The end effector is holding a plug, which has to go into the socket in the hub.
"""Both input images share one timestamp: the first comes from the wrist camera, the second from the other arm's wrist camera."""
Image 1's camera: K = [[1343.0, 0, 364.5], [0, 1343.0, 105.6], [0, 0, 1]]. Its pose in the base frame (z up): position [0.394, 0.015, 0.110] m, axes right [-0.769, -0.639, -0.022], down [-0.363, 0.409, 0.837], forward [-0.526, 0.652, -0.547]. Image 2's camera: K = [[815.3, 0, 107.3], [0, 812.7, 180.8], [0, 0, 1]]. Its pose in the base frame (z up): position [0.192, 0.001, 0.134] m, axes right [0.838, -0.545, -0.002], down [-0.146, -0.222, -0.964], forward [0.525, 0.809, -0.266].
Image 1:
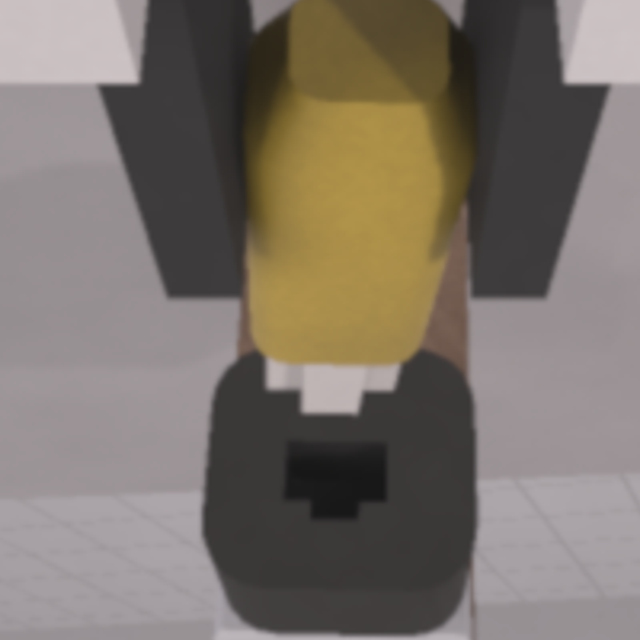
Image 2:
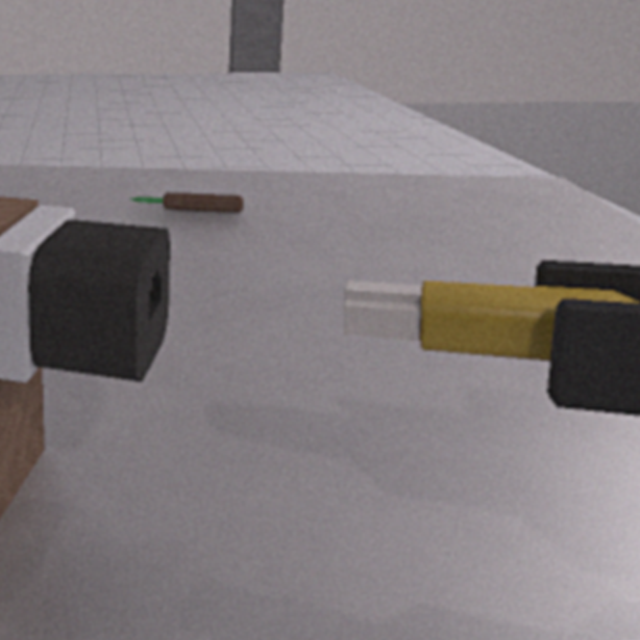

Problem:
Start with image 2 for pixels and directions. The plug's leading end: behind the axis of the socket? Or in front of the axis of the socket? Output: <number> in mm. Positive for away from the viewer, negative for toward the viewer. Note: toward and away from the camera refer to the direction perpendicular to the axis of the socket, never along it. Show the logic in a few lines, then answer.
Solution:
Image 2: tip at (346, 308), socket at (155, 296)
Image 1: tip at (330, 355), socket at (336, 471)
Let g be the gap along the axis, d the offset away from image 2's camera, and s the offset downward in image 2
s ≈ -2.2 mm
In image 2 it looks 40.8 mm out along the axis: 0.98 g + 0.21 d = 40.8
In image 1 it looks 0.4 mm across the axis (right is positive): -0.86 d + 0.51 s = 0.4
Solving: g = 42.0 mm, d = -1.8 mm
Answer: -1.8
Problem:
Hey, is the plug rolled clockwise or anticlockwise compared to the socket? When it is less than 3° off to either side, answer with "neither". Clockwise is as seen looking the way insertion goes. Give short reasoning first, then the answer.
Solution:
Across its tip, its midline runs from (345, 289) to (346, 327)
Matched to the socket, that would run from (346, 289) to (346, 327)
So it's rolled about 1° anticlockwise
Answer: neither
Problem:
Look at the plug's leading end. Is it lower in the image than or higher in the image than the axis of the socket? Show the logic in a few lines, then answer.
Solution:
Tip at (346, 308), socket at (155, 296)
Gap along the axis ≈ 42.1 mm
Pushed straight in, it lands at (154, 287)
Its miss has a component of 9.6 px toward the top of the picture
Scale that way ≈ 4.38 px/mm
Offset = 9.6 / 4.38 = 2.2 mm
Answer: Higher
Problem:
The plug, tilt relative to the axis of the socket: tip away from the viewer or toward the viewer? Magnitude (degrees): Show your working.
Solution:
If it were straight, the plug would be seen about 91° from end-on
It's seen about 85° from end-on
Its tail end leans 91 - 85 = 6° toward the viewer, so its tip points away from the viewer
Answer: 6° away
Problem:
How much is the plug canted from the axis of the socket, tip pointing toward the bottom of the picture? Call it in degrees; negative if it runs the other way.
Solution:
2
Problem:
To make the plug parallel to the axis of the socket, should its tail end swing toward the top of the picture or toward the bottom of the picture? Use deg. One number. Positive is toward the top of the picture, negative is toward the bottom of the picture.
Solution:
-2
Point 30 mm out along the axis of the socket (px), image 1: (328, 377)
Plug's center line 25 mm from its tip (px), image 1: (343, 252)
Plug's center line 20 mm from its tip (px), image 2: (447, 316)
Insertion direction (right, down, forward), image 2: [-0.96, -0.07, 0.28]
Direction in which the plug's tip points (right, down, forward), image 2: [-0.93, -0.02, 0.36]
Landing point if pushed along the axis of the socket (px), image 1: (341, 493)
